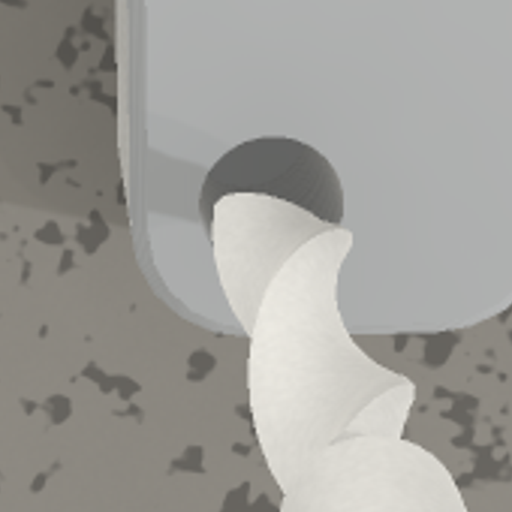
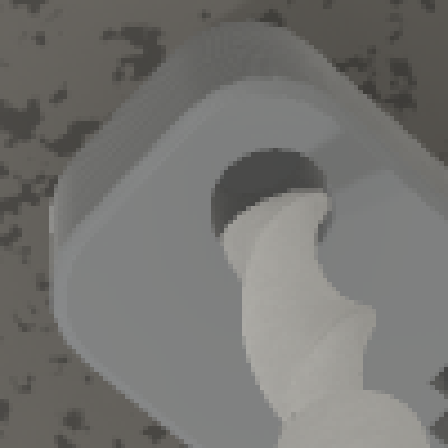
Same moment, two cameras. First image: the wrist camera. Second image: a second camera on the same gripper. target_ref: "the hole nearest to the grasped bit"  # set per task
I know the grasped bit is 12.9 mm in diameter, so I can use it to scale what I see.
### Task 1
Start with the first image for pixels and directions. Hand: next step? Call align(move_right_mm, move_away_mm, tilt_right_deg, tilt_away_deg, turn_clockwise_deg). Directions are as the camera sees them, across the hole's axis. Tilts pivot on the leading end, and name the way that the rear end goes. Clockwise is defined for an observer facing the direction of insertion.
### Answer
align(0.2, -0.3, 0, 0, 0)
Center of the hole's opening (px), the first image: (271, 205)
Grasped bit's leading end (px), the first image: (276, 228)
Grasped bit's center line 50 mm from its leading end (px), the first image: (355, 472)
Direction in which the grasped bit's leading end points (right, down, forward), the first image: [0.00, -0.25, 0.97]
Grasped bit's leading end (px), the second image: (275, 221)
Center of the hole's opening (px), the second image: (272, 208)
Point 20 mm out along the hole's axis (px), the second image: (293, 275)
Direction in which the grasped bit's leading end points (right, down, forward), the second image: [0.00, -0.24, 0.97]
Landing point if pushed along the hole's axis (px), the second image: (270, 205)
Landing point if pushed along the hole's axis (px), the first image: (270, 209)
